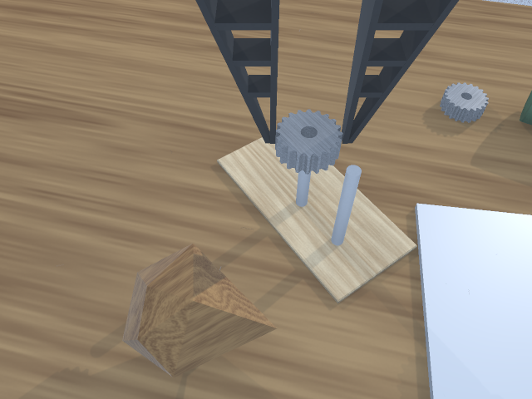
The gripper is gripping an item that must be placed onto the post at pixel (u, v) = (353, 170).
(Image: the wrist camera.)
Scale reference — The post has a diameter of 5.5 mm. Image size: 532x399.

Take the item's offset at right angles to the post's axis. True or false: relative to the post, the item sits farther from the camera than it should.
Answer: True
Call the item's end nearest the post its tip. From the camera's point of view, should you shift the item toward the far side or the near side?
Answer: The near side
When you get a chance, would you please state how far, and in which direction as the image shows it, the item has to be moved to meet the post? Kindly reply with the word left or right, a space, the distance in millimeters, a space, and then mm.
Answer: right 17.9 mm
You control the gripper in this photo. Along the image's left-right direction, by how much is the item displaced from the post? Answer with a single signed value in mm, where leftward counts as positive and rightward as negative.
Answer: +17.9 mm
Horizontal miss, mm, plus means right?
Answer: -17.9 mm
